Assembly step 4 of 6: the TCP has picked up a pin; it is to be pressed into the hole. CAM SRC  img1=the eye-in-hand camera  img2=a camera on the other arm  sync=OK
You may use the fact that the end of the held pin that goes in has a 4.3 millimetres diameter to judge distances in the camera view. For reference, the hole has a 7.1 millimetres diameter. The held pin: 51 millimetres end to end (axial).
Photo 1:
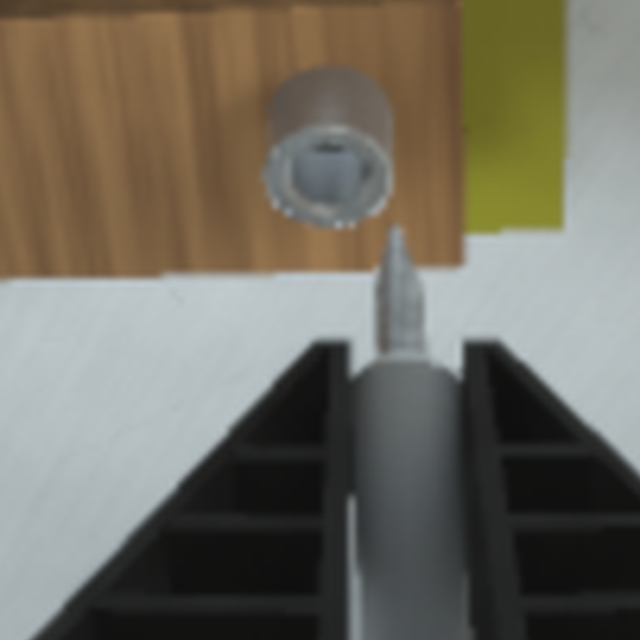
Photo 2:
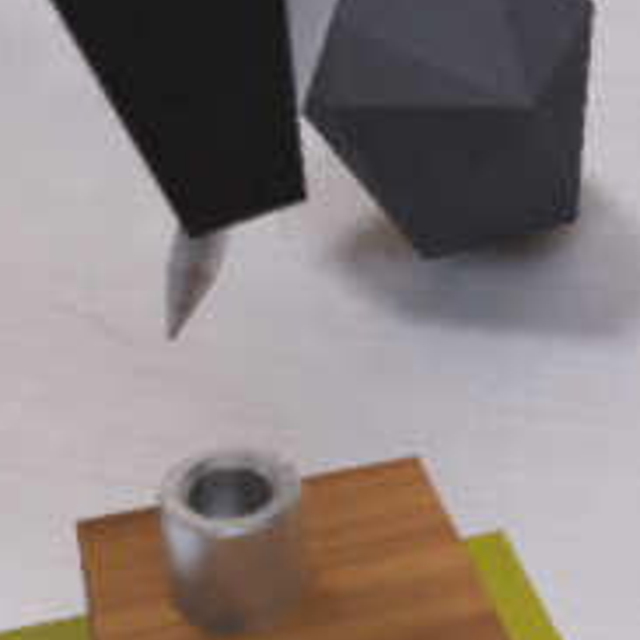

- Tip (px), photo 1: (394, 226)

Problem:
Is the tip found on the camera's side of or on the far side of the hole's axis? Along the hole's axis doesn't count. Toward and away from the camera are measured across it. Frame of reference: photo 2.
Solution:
Far side

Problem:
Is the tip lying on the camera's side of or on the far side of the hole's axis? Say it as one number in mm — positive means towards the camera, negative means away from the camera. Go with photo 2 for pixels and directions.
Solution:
-6

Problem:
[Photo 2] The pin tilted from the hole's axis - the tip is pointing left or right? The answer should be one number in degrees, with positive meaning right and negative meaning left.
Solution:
-21
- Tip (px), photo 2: (170, 339)
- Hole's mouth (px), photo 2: (229, 485)
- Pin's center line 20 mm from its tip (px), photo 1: (406, 438)
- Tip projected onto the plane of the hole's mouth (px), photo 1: (393, 151)
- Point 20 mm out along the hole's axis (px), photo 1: (323, 324)
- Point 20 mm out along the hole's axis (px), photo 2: (209, 273)
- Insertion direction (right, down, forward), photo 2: [0.07, 0.93, 0.37]
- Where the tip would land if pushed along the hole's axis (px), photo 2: (181, 449)
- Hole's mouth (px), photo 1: (328, 180)
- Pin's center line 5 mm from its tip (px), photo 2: (186, 286)

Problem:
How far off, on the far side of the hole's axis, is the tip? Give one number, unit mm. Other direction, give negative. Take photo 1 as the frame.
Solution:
-3

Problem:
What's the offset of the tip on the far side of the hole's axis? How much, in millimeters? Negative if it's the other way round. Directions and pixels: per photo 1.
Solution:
-3
